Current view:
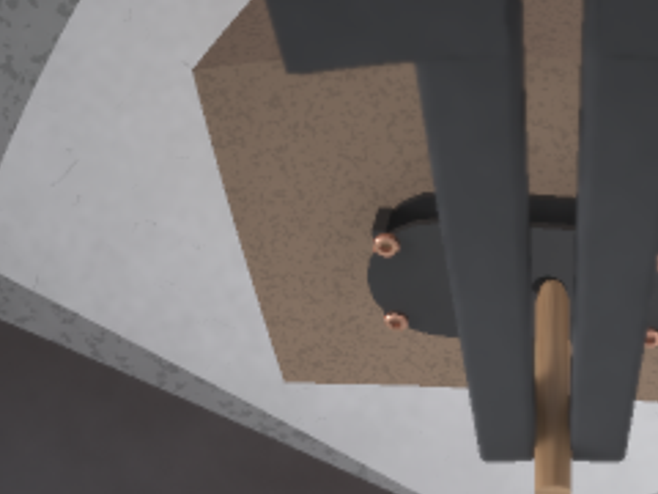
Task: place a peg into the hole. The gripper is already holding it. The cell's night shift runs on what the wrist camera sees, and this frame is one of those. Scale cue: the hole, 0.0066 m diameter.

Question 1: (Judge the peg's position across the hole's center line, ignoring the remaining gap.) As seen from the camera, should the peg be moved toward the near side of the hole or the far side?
far

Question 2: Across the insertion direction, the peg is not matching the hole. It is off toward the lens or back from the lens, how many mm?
Toward the lens, 14.3 mm.

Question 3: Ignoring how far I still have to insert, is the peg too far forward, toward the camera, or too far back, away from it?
It's too far forward.

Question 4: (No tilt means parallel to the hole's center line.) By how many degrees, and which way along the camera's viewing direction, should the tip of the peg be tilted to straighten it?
6° away from the camera

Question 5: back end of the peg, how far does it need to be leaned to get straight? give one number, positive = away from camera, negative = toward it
-6°

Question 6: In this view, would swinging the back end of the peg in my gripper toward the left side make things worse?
No

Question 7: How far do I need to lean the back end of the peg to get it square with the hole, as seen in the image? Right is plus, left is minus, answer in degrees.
-3°
